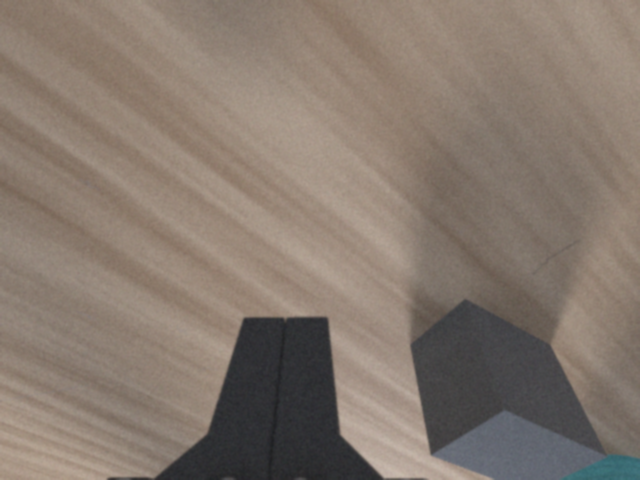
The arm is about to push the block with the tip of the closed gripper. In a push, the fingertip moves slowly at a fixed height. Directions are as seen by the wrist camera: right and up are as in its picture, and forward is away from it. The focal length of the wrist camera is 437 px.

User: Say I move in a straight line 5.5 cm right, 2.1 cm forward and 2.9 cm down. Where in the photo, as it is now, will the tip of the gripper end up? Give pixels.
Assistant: (500, 428)

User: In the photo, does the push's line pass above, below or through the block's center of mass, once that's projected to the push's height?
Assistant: Through it

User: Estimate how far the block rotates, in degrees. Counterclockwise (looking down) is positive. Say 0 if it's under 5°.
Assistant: 0
